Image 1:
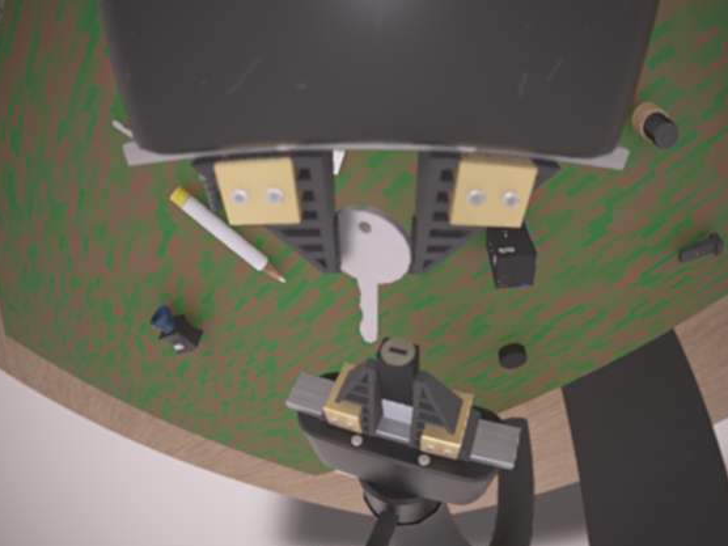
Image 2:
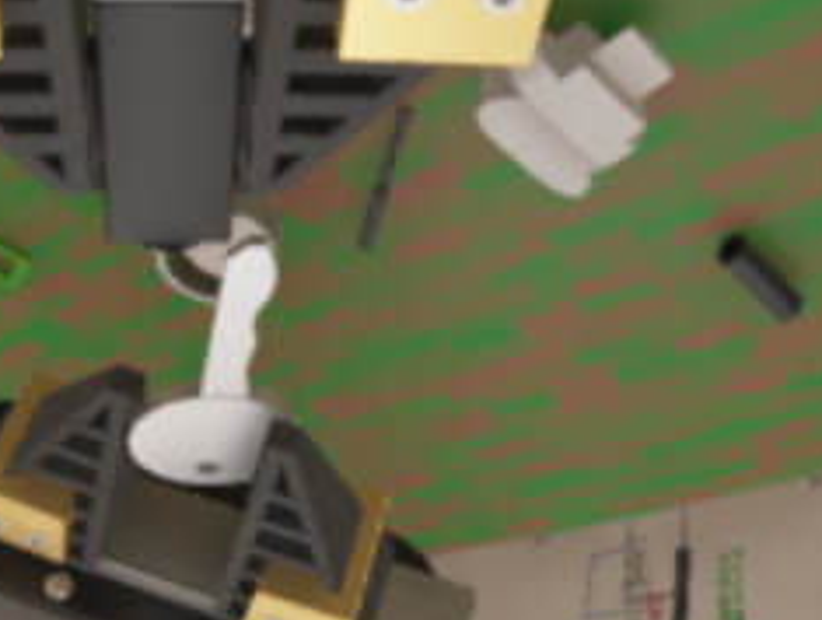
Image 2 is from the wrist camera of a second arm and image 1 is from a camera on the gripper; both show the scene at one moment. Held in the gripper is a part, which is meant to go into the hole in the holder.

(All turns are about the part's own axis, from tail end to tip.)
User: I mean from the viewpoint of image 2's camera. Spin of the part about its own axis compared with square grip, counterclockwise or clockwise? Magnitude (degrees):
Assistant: 20° counterclockwise
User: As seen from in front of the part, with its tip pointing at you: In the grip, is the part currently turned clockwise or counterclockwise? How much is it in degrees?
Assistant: 20° counterclockwise
